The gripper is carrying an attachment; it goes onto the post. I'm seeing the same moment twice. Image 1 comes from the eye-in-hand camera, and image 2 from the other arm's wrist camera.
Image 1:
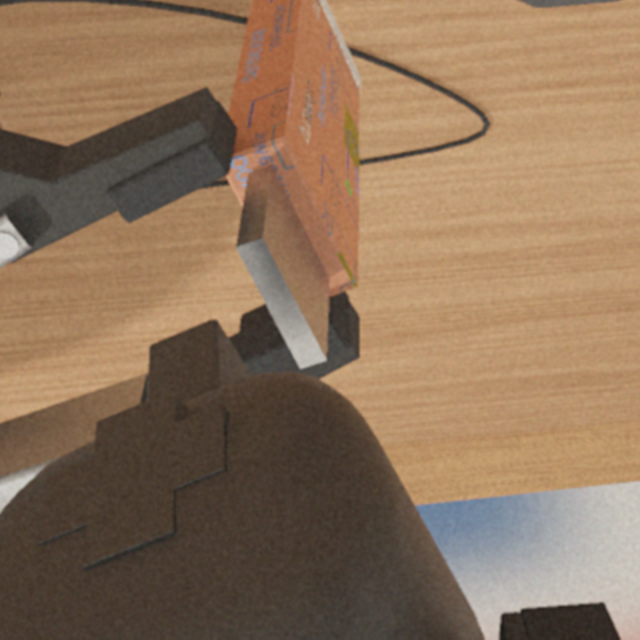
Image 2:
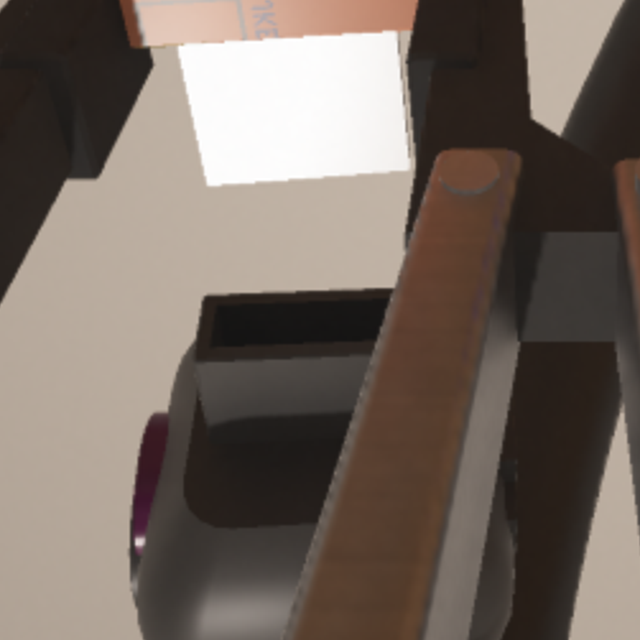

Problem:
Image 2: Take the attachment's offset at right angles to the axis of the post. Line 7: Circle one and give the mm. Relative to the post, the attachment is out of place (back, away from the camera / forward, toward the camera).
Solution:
Forward, toward the camera, 6.5 mm
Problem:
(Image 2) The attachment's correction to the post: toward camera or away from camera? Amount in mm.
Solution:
Away from camera, 6.5 mm.
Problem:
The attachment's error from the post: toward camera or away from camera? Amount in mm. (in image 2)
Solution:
Toward camera, 6.5 mm.
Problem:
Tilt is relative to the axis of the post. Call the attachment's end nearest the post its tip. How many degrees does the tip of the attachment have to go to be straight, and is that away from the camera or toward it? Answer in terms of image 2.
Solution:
6.8°, away from the camera
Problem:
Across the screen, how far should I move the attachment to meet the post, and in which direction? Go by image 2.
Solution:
1.9 mm to the right
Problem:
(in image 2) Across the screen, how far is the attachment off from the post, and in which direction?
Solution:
1.9 mm to the left
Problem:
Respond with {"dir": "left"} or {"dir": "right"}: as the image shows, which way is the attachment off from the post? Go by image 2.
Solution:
{"dir": "left"}
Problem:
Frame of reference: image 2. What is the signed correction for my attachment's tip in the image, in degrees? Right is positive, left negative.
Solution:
-2.2°
